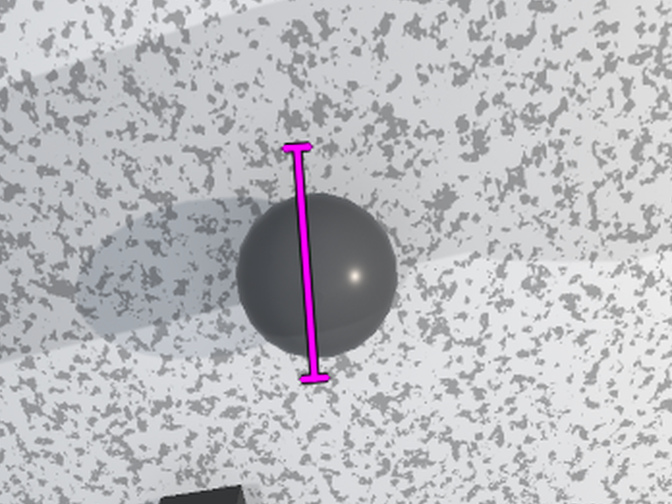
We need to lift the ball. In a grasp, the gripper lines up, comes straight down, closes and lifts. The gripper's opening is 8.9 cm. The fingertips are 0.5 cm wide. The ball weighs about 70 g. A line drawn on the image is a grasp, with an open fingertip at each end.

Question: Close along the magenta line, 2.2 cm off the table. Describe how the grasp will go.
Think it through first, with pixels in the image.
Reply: Open fingertips: [297, 147] and [314, 378]
Way in: clear.
The fingers overlap it by 3.8 cm from their tips.
Width at the pads: 5.9 cm
Once gripped, the pads press on it head-on.
Weight: about 70 g
Center of mass: [316, 277], 0.5 cm horizontally from the middle of where it's gripped
The pads can hold that.
Answer: It's held firmly, and lifts cleanly.
